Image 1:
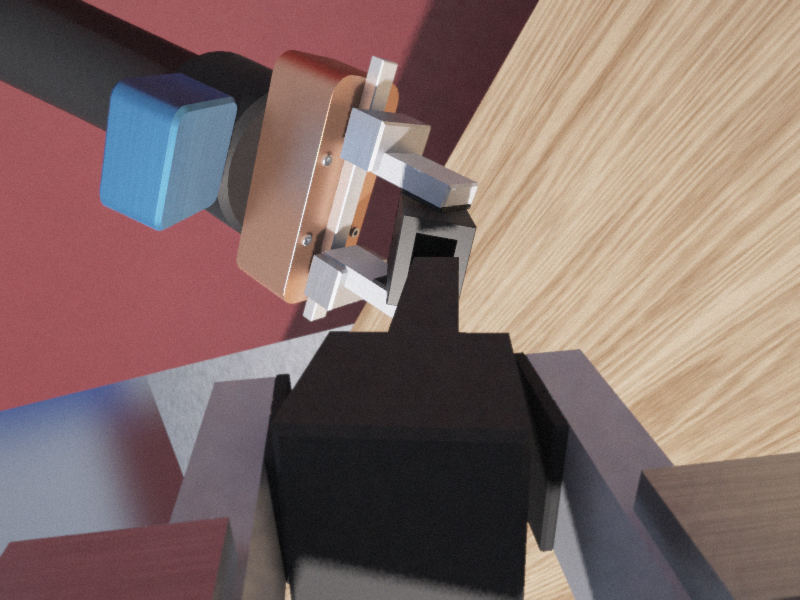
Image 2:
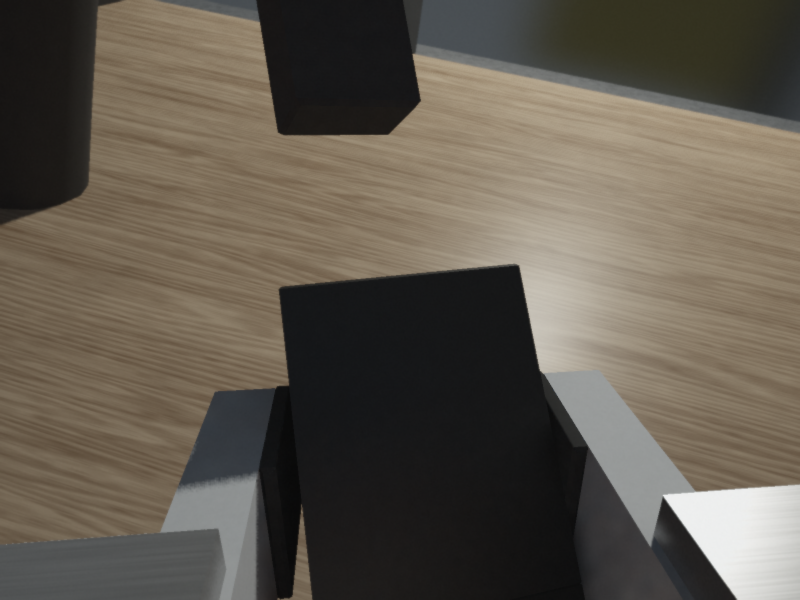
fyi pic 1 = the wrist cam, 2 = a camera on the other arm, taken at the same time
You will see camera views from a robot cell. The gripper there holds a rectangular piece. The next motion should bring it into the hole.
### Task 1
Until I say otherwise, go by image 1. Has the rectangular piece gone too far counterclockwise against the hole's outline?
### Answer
Yes

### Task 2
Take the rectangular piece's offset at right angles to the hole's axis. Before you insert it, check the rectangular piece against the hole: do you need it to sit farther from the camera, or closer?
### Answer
Farther

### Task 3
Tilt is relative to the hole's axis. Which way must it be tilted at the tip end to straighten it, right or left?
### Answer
left

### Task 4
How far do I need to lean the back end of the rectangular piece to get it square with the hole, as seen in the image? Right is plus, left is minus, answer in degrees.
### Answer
6°

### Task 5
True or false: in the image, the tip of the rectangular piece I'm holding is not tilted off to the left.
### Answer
True

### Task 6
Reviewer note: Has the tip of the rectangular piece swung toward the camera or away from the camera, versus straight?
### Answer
The tip has swung 5° away from the camera.

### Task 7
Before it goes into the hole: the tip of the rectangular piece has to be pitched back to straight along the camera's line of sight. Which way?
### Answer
Toward the lens
